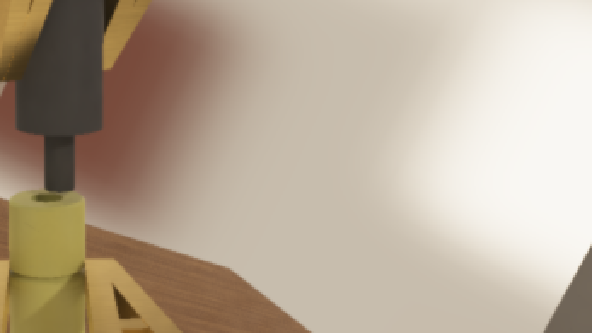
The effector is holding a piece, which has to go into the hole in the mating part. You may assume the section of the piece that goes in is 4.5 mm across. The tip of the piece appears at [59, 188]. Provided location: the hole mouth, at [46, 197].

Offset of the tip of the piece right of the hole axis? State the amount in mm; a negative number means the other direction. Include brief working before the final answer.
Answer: Tip at [59, 188], hole at [46, 197]
Gap along the axis ≈ 1.1 mm
Pushed straight in, it lands at [59, 196]
Its miss has a component of 13.1 px right
Scale that way ≈ 6.83 px/mm
Offset = 13.1 / 6.83 = 1.9 mm
Answer: +1.9
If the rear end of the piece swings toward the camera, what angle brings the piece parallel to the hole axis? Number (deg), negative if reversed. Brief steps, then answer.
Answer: If it were straight, the piece would be seen about 76° from end-on
It's seen about 76° from end-on
Its rear end leans 76 - 76 = 0°
Answer: 0
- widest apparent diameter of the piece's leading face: 31 px
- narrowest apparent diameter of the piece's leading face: 8 px
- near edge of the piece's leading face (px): [60, 192]
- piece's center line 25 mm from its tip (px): [59, 18]
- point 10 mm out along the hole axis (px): [46, 130]
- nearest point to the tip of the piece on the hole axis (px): [46, 190]
